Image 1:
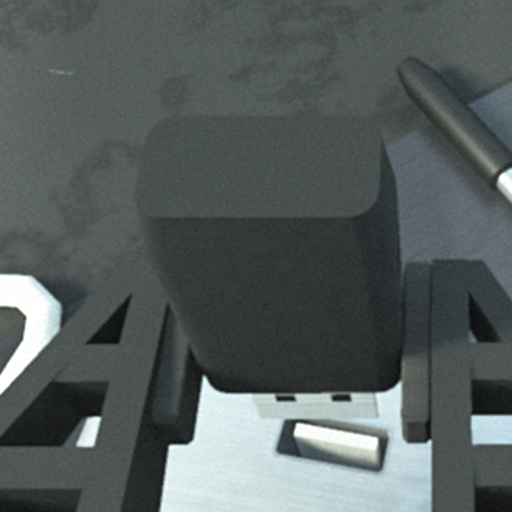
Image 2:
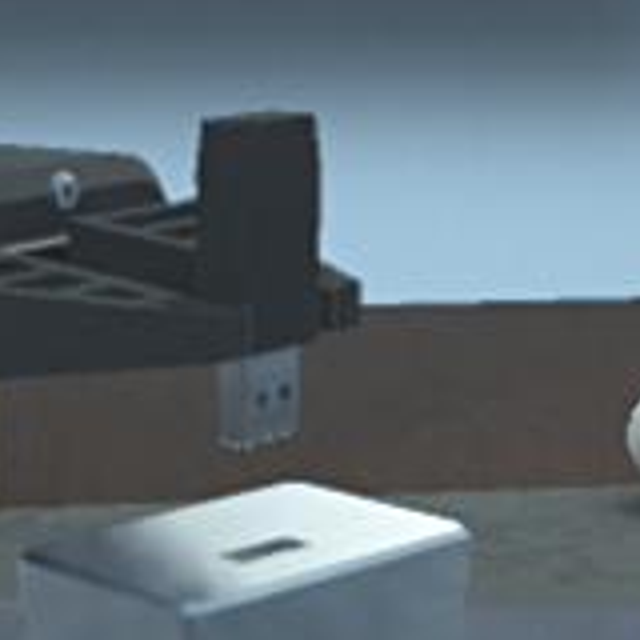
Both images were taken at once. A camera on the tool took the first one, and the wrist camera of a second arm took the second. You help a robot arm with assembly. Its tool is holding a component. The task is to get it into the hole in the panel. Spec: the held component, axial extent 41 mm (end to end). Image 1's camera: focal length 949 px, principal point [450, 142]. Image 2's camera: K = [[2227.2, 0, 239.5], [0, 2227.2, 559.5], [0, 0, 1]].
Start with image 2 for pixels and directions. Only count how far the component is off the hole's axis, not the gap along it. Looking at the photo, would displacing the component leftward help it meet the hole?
No
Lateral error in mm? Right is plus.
-0.8 mm
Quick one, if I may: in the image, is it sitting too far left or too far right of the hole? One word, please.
left
